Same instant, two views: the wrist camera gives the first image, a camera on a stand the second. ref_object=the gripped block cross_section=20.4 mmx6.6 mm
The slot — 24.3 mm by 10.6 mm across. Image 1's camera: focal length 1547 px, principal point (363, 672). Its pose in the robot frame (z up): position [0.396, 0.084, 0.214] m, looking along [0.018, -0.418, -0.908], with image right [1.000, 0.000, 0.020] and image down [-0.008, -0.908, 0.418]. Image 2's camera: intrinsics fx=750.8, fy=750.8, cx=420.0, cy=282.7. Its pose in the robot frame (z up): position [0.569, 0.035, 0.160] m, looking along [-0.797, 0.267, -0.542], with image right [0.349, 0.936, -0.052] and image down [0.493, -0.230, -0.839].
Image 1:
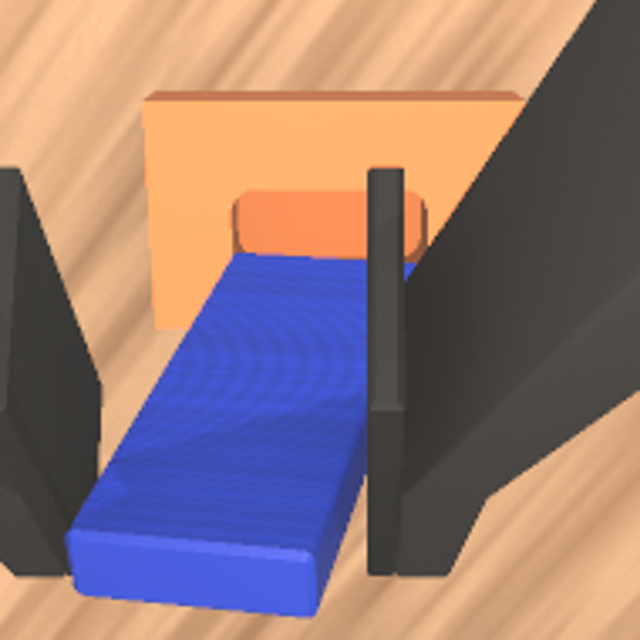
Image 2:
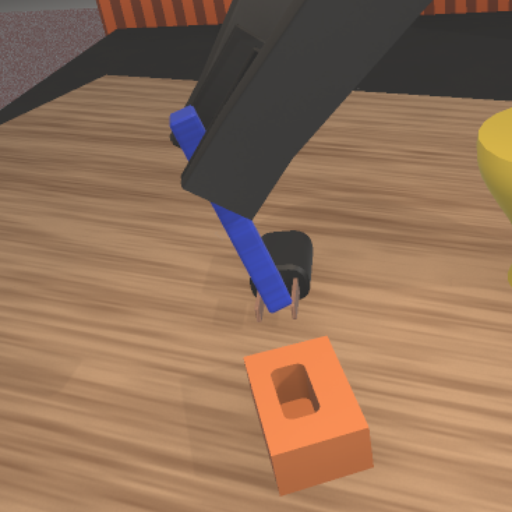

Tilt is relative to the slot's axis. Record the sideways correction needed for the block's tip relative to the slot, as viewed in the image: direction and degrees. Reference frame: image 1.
Left, 12.0°
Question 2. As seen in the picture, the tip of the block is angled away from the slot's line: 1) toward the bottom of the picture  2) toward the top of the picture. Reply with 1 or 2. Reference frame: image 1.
2
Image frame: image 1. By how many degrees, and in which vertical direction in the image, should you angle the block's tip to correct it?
14.6° down
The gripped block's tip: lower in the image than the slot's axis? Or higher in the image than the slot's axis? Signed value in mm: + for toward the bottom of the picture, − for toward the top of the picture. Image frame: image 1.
0.0
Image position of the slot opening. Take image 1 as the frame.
(329, 233)
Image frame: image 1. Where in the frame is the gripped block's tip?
(328, 284)
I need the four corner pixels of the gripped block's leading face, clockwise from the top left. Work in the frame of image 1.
(238, 255), (418, 266), (418, 314), (242, 302)
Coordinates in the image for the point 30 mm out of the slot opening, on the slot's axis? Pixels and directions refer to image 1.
(329, 278)
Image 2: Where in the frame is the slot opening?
(294, 390)
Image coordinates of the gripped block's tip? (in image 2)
(277, 296)
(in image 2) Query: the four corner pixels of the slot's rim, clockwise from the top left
(269, 370), (302, 361), (322, 411), (285, 421)
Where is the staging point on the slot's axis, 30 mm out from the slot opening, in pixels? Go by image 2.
(279, 306)
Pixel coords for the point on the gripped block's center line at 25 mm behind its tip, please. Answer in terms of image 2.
(234, 216)
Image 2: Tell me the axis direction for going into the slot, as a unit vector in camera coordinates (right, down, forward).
[0.05, 0.84, 0.54]
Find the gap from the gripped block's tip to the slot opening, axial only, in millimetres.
33.2
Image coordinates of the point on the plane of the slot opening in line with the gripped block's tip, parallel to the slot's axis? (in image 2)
(294, 389)
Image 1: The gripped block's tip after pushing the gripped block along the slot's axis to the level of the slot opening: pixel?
(328, 234)
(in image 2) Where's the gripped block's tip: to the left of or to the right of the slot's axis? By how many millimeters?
0.0 mm
